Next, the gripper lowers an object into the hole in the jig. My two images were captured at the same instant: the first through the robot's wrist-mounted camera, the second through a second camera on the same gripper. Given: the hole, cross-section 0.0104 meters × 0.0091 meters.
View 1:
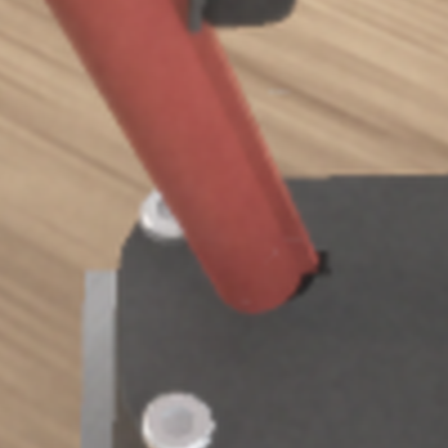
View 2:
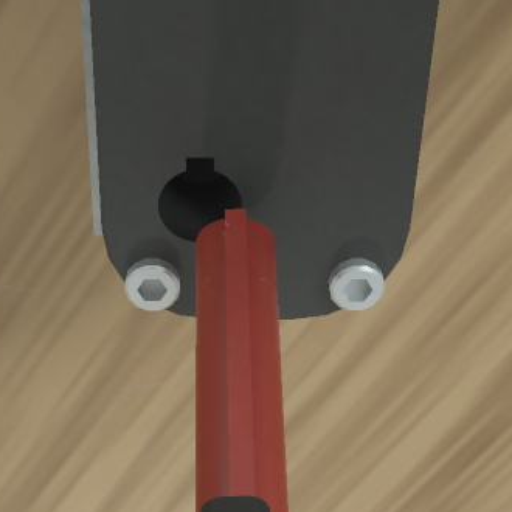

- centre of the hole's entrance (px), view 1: (270, 263)
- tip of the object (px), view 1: (258, 273)
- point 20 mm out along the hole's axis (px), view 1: (296, 142)
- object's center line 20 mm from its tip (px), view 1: (195, 155)
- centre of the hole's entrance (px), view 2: (200, 206)
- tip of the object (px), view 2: (235, 242)
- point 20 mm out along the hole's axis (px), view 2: (201, 311)
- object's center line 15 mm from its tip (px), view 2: (238, 363)
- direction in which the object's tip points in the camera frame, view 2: [0.00, -0.81, 0.59]
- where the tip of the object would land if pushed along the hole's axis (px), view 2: (234, 221)
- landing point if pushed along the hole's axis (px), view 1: (253, 296)

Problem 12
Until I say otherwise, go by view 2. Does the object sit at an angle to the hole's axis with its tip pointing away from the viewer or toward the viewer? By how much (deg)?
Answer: 21 degrees toward

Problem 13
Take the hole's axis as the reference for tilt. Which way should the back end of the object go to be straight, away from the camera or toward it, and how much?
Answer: Toward the camera, 21 degrees.

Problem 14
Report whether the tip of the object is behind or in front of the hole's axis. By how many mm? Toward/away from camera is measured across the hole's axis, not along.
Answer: 2.1 mm behind

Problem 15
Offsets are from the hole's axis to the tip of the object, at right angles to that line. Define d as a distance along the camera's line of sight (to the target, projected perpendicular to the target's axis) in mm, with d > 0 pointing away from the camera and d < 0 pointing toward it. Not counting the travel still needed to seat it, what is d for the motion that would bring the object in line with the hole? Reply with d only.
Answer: -2.1

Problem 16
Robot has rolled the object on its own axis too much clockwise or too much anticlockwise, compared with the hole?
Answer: anticlockwise

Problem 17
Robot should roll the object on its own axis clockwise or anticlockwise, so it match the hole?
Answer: clockwise

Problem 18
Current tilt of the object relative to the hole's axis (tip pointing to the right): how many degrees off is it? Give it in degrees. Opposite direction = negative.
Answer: 1

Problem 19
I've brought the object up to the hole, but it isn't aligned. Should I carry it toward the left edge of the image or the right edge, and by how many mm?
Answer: The left edge, 3.6 mm
